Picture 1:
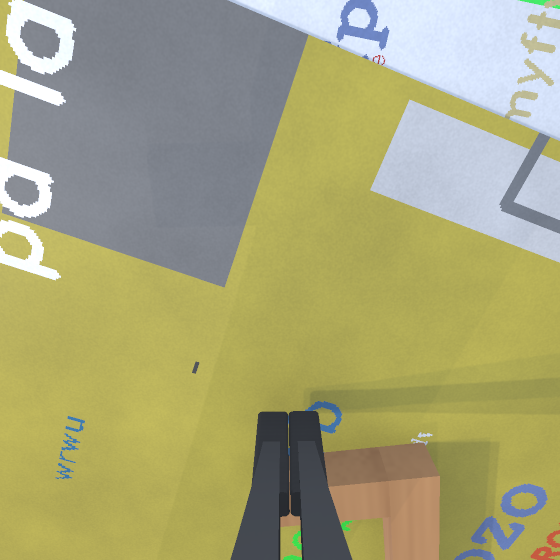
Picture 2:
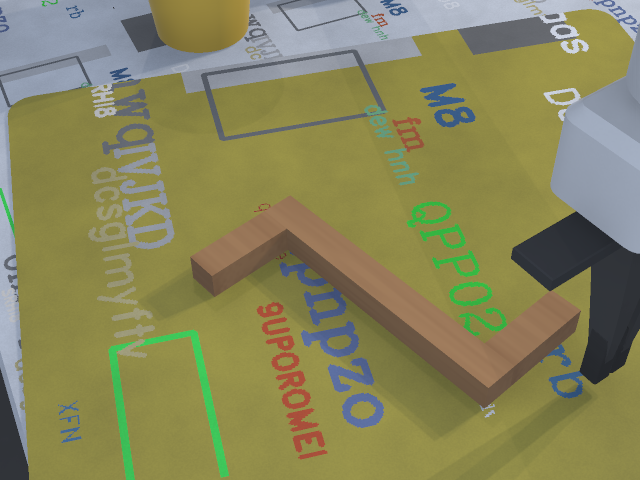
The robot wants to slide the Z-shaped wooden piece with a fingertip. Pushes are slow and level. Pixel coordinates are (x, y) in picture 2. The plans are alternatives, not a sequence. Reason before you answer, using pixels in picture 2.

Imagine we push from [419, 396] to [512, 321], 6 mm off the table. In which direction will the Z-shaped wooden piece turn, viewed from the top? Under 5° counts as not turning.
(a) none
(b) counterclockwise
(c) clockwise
Center of mass: [379, 293]
Looking along the push, its line passes 50 mm right of the center of mass.
Pushing on the right turns it counterclockwise.
Answer: b

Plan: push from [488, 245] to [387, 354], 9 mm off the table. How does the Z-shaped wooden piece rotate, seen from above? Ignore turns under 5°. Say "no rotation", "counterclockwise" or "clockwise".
Center of mass: [379, 293]
Looking along the push, its line passes 23 mm left of the center of mass.
Pushing on the left turns it clockwise.
Answer: clockwise

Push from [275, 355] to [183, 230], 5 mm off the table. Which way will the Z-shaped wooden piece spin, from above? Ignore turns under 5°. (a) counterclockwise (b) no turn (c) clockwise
Center of mass: [379, 293]
Looking along the push, its line passes 56 mm left of the center of mass.
Pushing on the left turns it clockwise.
Answer: c

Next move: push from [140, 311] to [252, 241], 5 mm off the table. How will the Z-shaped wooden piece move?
Center of mass: [379, 293]
Looking along the push, its line passes 66 mm left of the center of mass.
Pushing on the left turns it clockwise.
Answer: It slides, and turns clockwise by about 20° (seen from above).

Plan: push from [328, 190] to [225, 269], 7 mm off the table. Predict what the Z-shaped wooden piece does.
Center of mass: [379, 293]
Looking along the push, its line passes 63 mm right of the center of mass.
Pushing on the right turns it counterclockwise.
Answer: It slides, and turns counterclockwise by about 30° (seen from above).

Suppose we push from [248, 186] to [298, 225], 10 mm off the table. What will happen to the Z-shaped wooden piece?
Center of mass: [379, 293]
The line of the push goes through the center of mass.
That leaves almost no lever to turn it.
Answer: It slides along with almost no turn.
